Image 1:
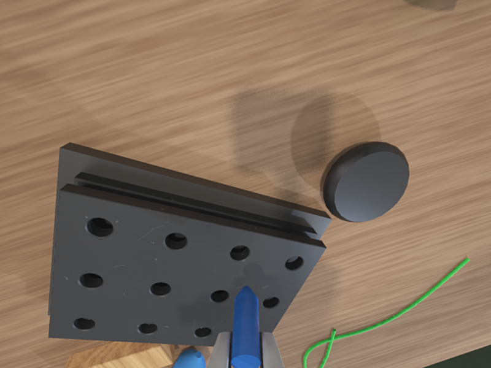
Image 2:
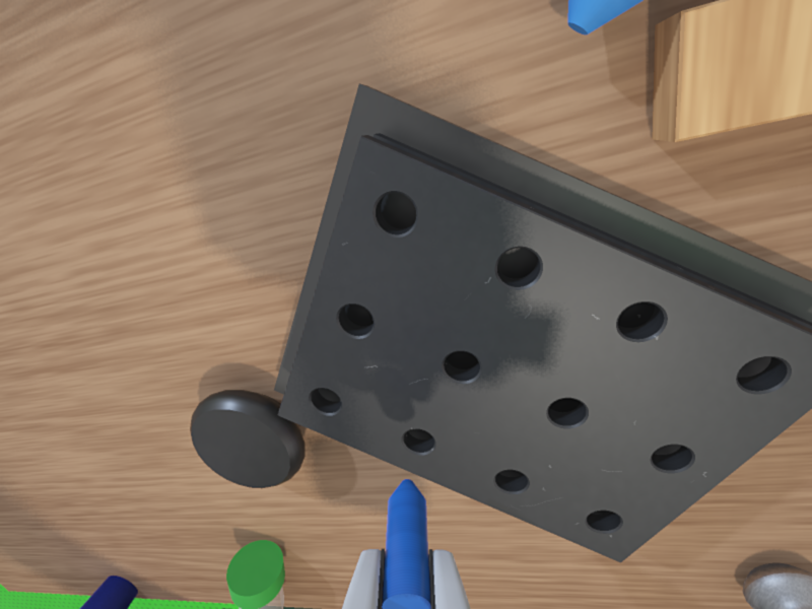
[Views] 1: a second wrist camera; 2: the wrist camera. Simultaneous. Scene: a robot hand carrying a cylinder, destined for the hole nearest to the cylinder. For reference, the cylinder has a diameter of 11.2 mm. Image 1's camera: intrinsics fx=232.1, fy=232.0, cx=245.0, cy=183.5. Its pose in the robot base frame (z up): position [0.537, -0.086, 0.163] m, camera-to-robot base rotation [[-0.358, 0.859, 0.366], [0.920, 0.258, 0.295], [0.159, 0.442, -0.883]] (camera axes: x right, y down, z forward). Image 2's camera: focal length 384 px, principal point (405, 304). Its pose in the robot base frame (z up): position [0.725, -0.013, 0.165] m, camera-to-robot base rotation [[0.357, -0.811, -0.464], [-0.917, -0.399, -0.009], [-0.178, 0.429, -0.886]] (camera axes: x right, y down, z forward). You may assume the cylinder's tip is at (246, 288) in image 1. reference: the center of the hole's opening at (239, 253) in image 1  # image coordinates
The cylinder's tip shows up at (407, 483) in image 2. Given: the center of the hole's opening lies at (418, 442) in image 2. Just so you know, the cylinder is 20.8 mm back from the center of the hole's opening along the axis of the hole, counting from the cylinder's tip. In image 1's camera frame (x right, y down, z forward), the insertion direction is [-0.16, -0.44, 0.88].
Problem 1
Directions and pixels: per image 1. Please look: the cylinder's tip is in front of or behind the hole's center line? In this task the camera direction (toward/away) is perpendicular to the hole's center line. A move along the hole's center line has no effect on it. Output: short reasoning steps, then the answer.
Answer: Image 1: tip at (246, 288), hole at (239, 253)
Image 2: tip at (407, 483), hole at (418, 442)
Let g be the gap along the axis, d the offset away from image 1's camera, and s the offset to the right in image 1
s ≈ -0.1 mm
In image 1 it looks 17.1 mm out along the axis: 0.69 g + 0.72 d = 17.1
In image 2 it looks 12.4 mm out along the axis: 0.72 g - 0.67 d + 0.18 s = 12.4
Solving: g = 20.8 mm, d = 3.8 mm
Final answer: behind
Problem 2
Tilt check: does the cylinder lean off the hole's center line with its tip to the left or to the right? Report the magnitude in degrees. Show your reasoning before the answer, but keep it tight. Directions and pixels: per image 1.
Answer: Tip at (246, 288)
30 mm back along its center line: (245, 353)
If it were straight, that would be at (258, 352)
The difference has a component of 12.8 px to the left
At about 2.58 px/mm, that's 12.8 / 2.58 = 5.0 mm
Its tail end leans asin(5.0 / 30) = 10° that way, so its tip points to the right
Final answer: 10° right
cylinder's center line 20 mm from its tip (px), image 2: (406, 548)
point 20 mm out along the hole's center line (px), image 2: (409, 489)
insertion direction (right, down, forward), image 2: [0.18, -0.43, 0.89]
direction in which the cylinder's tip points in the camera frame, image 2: [0.01, -0.44, 0.90]
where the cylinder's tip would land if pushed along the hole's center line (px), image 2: (417, 434)
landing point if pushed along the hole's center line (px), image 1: (240, 258)
